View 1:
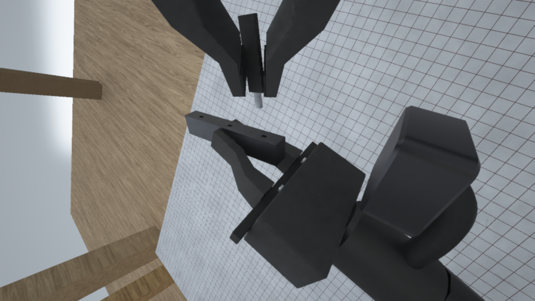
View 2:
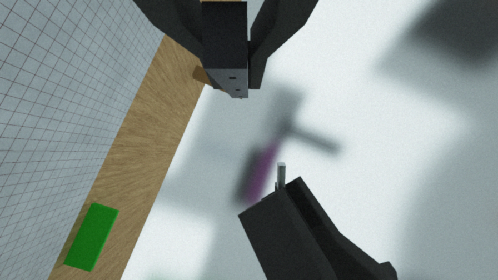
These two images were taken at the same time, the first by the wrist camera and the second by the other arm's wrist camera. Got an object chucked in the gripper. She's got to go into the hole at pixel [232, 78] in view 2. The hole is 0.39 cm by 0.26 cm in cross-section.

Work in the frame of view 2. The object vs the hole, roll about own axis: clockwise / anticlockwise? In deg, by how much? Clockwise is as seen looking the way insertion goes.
Unclear from this view: probably between 7° clockwise and 33° anticlockwise. A closer look or another angle would help.

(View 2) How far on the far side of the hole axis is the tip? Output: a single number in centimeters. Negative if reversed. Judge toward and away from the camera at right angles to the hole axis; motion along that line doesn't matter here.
-0.8

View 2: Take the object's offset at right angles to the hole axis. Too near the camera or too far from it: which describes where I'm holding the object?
Too near the camera.

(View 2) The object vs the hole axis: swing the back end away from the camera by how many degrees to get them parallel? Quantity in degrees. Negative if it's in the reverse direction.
-5

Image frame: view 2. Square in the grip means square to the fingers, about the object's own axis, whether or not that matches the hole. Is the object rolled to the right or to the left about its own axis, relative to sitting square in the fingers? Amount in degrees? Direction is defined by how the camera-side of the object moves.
Unclear from this view: somewhere between 4° right and 44° right. A closer look or another angle would help.
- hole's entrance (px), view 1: [264, 136]
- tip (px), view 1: [259, 107]
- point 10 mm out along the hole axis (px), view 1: [263, 122]
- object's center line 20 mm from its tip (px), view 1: [254, 66]
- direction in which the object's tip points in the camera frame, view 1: [0.10, 0.85, 0.51]
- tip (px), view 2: [281, 163]
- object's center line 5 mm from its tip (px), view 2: [281, 178]
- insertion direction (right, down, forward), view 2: [0.00, -0.99, -0.13]
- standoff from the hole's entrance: 2.8 cm
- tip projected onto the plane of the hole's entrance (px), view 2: [283, 72]
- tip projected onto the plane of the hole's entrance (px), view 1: [261, 151]

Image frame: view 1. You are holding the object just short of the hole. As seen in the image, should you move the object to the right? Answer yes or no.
Yes
